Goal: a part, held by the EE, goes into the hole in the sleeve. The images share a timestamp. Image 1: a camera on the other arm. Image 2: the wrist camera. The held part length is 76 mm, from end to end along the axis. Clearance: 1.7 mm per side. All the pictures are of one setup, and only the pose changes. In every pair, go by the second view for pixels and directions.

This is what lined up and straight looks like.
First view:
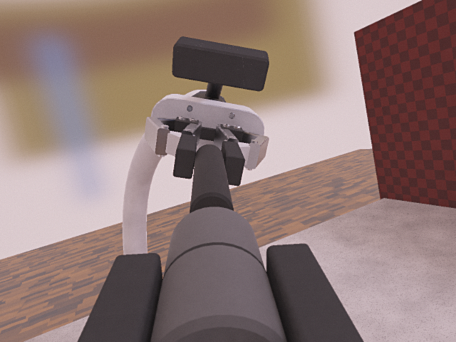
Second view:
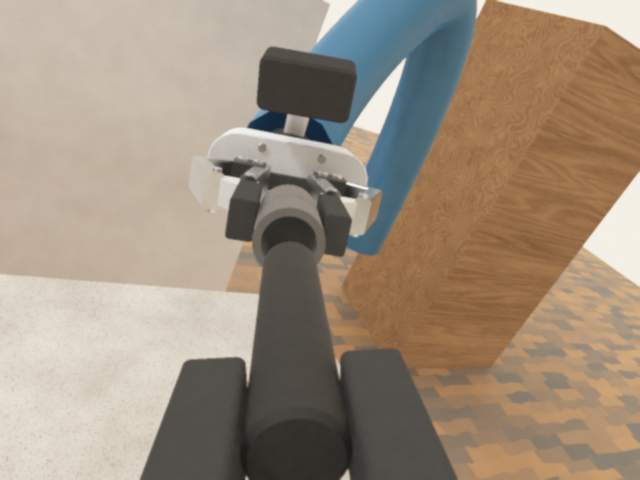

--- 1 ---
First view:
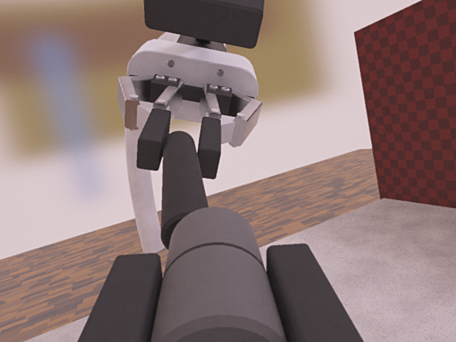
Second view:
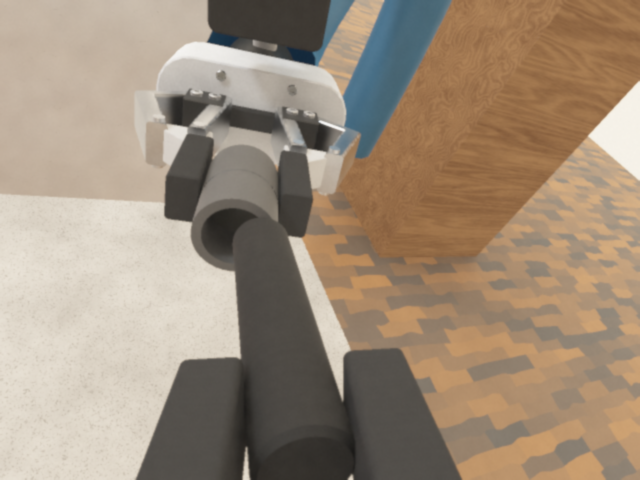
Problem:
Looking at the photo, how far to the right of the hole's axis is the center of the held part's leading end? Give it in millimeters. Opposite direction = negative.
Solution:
7.7
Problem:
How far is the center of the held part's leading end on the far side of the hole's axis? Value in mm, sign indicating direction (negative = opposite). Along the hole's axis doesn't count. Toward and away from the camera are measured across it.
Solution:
-1.5
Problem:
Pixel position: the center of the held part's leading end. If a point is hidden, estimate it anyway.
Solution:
[260, 241]

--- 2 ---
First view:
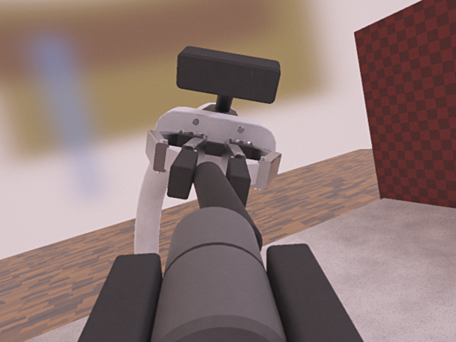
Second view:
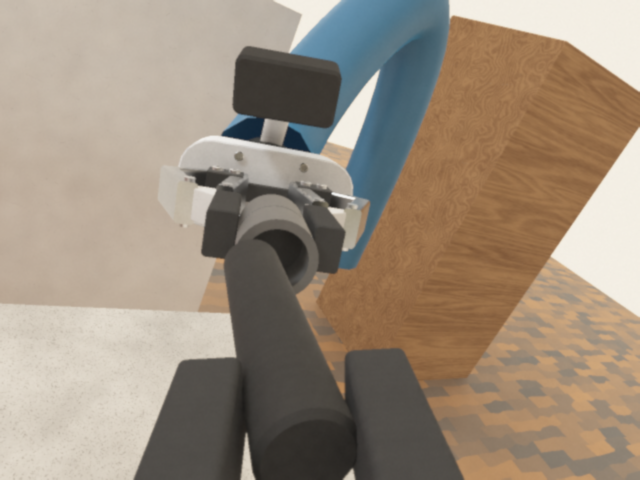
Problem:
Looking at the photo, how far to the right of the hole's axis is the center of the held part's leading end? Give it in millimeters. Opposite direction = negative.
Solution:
-7.6
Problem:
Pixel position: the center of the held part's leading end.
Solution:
[251, 263]

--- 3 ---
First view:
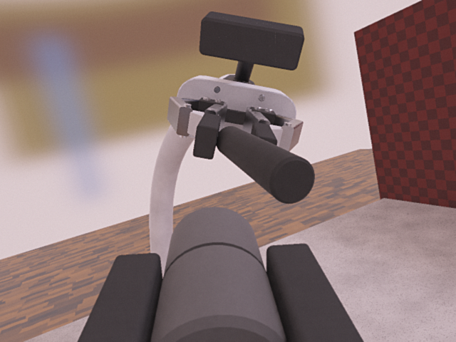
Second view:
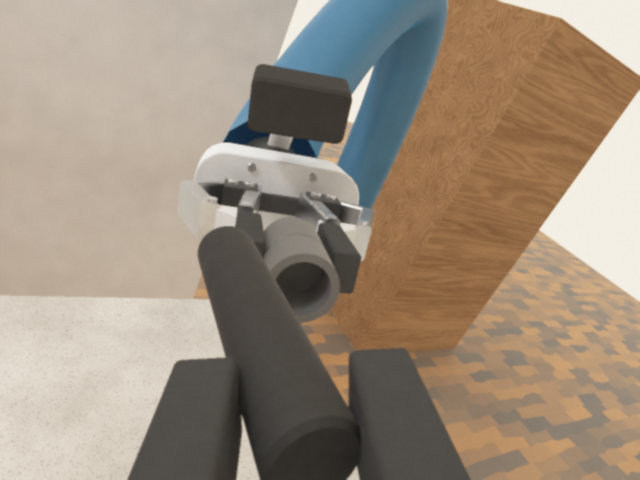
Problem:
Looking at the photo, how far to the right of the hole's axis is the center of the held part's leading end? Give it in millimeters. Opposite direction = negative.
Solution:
-21.6
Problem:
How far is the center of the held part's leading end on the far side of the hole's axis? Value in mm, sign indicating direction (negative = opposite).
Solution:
-21.7
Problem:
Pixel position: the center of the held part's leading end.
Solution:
[225, 250]

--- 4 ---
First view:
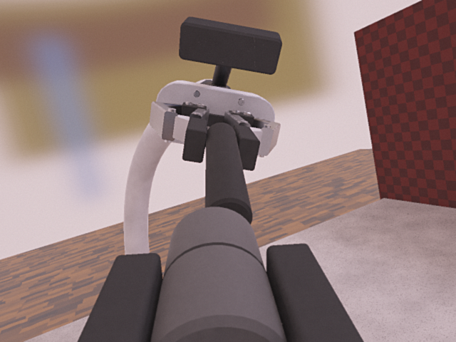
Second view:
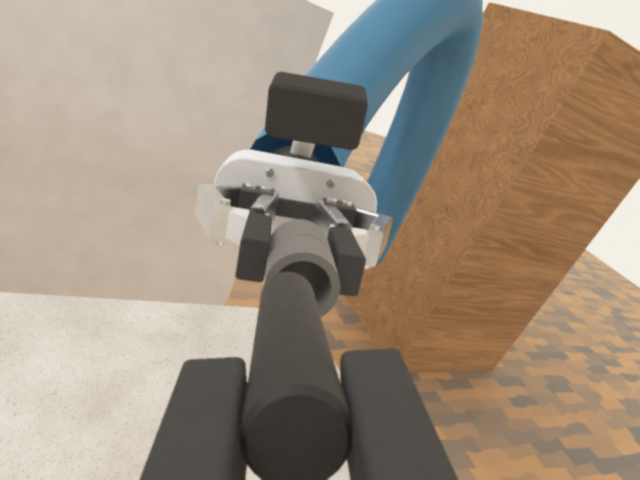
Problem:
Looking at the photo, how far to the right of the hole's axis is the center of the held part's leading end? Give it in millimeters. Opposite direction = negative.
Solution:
-5.0
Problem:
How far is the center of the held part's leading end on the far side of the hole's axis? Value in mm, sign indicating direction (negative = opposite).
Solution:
-3.1
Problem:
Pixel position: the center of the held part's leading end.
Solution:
[287, 296]

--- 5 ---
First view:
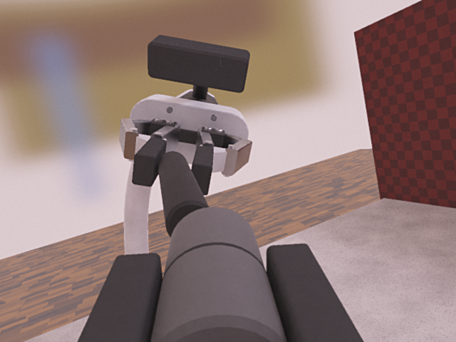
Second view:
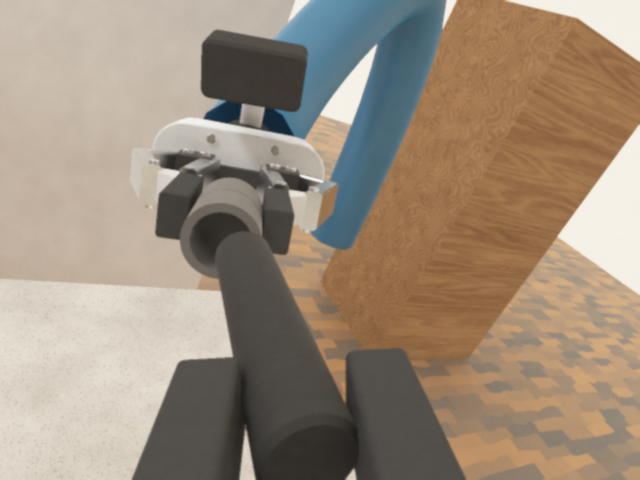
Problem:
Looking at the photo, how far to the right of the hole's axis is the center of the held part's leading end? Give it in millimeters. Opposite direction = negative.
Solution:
7.2
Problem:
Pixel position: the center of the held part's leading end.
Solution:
[243, 255]
